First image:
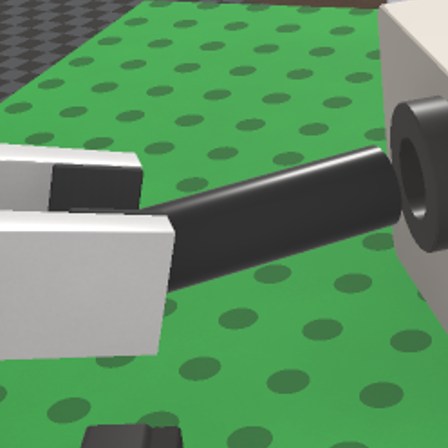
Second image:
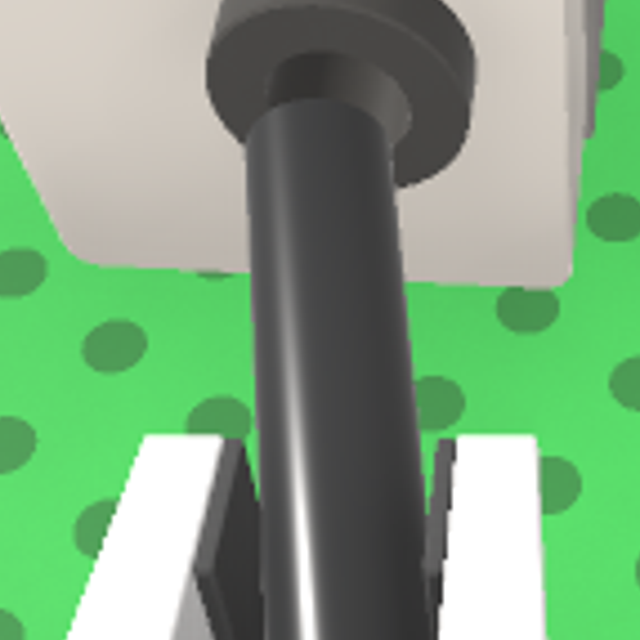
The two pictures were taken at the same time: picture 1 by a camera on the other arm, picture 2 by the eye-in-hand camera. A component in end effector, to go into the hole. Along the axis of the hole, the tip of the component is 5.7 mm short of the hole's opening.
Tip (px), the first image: (381, 185)
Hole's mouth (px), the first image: (412, 178)
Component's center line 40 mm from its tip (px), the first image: (183, 242)
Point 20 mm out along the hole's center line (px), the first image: (309, 197)
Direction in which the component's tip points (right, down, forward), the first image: [0.90, -0.26, 0.36]
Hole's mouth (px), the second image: (338, 106)
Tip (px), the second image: (318, 152)
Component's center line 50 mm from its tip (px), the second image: (347, 558)
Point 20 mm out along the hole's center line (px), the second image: (310, 252)
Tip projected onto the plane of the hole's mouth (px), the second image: (326, 112)
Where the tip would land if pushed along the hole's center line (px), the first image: (410, 179)
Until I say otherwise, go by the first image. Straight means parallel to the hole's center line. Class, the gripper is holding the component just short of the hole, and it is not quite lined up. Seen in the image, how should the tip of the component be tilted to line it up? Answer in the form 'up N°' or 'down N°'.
down 5°
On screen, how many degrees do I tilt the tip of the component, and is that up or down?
5°, down
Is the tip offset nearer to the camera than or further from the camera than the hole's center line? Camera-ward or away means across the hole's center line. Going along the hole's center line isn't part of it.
Further
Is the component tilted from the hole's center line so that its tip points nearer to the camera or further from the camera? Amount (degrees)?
Further, 11 degrees
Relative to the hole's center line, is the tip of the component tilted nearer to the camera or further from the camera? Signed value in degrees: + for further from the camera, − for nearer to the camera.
11
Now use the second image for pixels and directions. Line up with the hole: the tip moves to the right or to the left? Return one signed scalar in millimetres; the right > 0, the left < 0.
1.1
